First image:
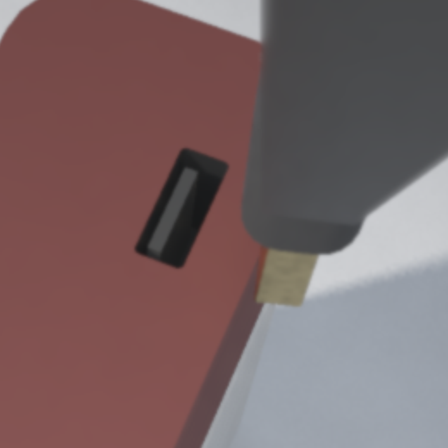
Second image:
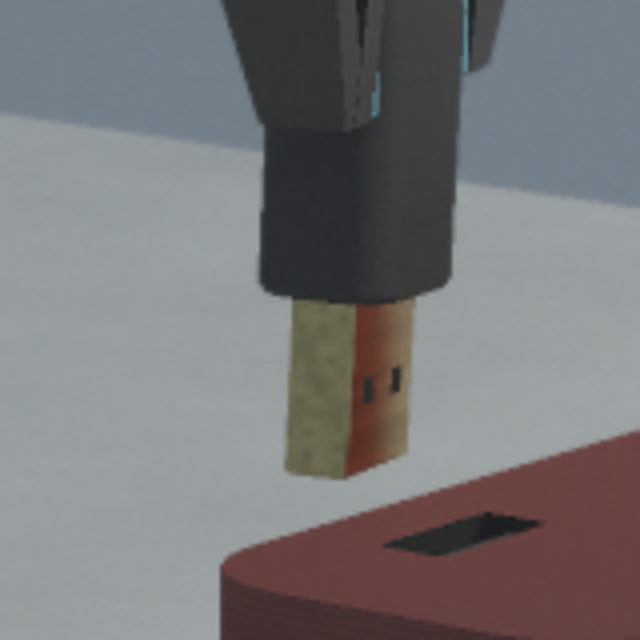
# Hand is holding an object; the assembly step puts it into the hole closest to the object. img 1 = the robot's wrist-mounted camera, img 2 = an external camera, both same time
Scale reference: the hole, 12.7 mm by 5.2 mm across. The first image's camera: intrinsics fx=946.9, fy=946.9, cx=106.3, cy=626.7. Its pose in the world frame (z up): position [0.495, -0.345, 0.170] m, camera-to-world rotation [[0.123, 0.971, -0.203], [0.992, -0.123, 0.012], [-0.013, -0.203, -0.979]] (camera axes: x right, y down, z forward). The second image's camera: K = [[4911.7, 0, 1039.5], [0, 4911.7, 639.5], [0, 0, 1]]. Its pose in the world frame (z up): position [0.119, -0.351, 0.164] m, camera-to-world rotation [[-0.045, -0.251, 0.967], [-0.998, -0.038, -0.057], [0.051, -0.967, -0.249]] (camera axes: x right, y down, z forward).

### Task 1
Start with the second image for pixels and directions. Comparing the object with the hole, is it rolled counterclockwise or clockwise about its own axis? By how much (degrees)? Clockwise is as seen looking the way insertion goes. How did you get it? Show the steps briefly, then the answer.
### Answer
Across its tip, its midline runs from (315, 461) to (378, 468)
Matched to the hole, that would run from (319, 460) to (374, 469)
So it's rolled about 15° counterclockwise
Final answer: 15° counterclockwise
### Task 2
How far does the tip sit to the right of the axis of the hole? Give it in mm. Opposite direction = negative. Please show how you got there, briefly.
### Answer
Tip at (346, 465), hole at (464, 534)
Gap along the axis ≈ 2.8 mm
Pushed straight in, it lands at (346, 504)
Its miss has a component of 119.1 px left
Scale that way ≈ 15.06 px/mm
Offset = 119.1 / 15.06 = 7.9 mm
Final answer: -7.9
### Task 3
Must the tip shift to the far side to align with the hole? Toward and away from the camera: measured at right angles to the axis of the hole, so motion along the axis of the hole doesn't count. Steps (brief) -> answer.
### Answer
The second image: tip at (346, 465), hole at (464, 534)
The first image: tip at (284, 246), hole at (182, 207)
Let g be the gap along the axis, d the offset away from the second image's camera, and s the offset to the right in the second image
s ≈ -7.9 mm
In the second image it looks 4.5 mm out along the axis: 0.97 g + 0.23 d = 4.5
In the first image it looks -2.5 mm out along the axis: 0.58 g - 0.77 d - 0.24 s = -2.5
Solving: g = 2.8 mm, d = 7.8 mm
Final answer: No
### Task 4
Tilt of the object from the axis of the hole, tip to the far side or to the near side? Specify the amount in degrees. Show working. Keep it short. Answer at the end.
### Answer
Tip at (346, 465)
20 mm back along its center line: (361, 169)
If it were straight, that would be at (351, 171)
The difference has a component of 2.4 px to the far side
At about 2.44 px/mm, that's 2.4 / 2.44 = 1.0 mm
Its back end leans asin(1.0 / 20) = 3° that way, so its tip points to the near side
Final answer: 3° to the near side
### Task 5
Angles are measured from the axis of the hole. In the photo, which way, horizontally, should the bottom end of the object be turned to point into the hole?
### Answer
Right
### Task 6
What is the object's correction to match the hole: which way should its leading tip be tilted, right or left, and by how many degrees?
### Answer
Right, 2 degrees
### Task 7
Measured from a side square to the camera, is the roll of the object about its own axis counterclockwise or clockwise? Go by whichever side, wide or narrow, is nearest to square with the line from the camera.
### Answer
Clockwise
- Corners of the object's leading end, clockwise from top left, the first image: (268, 184), (316, 190), (301, 308), (252, 302)
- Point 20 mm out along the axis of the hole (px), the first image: (198, 41)
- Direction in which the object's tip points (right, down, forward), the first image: [0.03, 0.15, 0.99]
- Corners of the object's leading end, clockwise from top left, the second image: (282, 474), (346, 448), (408, 456), (346, 481)
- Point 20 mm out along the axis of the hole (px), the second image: (471, 236)
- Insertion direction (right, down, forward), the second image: [-0.05, 0.97, 0.25]
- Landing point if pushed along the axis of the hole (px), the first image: (279, 263)
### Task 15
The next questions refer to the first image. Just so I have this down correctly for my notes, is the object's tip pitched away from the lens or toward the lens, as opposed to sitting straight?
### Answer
Away
